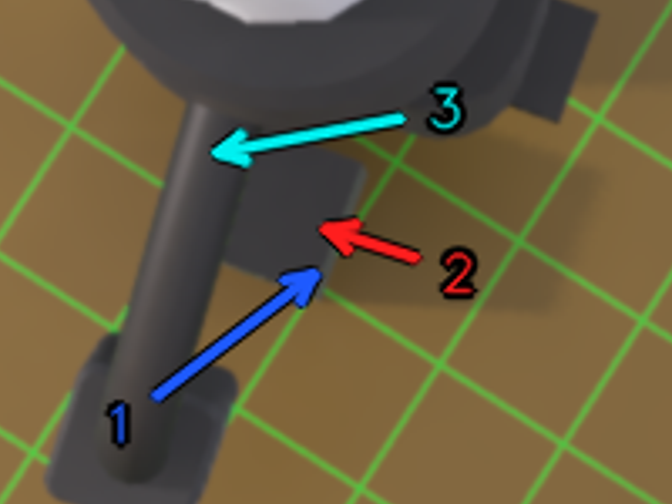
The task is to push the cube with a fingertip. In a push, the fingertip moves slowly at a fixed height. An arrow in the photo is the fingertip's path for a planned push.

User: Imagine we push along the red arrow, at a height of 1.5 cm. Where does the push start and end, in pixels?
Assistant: From (415, 257) to (326, 229)

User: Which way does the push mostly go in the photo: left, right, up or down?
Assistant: left

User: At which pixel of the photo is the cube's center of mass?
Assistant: (275, 209)

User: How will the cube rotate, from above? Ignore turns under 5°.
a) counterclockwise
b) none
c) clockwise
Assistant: b
